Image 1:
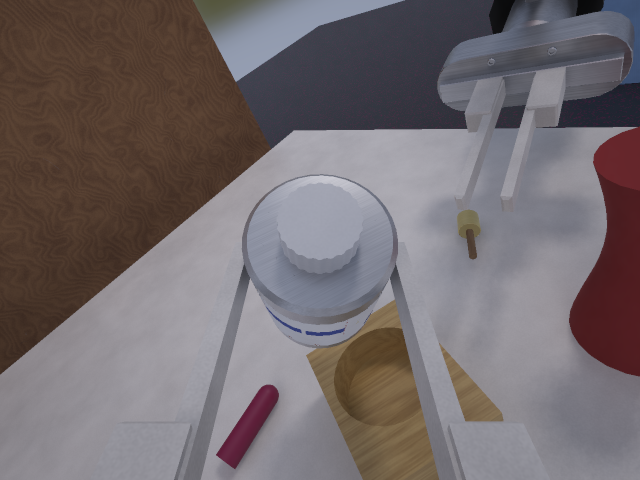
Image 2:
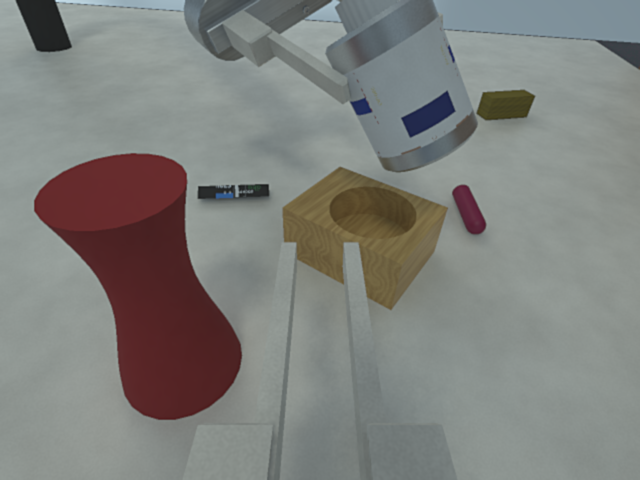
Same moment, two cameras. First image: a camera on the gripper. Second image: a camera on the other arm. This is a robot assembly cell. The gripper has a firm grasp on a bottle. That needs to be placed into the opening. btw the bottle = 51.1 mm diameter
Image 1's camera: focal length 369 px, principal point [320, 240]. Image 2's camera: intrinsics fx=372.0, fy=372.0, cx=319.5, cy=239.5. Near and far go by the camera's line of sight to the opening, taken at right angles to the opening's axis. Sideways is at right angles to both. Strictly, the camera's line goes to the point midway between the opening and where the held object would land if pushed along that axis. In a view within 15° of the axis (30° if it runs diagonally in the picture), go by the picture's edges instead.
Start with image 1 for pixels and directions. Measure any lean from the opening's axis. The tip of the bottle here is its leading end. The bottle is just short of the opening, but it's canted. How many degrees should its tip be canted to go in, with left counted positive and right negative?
-9°

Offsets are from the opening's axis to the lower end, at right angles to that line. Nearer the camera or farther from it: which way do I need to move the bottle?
Nearer the camera.

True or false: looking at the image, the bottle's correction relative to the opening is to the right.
True

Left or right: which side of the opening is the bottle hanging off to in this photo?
left

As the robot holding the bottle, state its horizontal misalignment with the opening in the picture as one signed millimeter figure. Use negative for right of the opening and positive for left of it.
+8.4 mm

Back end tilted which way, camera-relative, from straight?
Toward the camera.
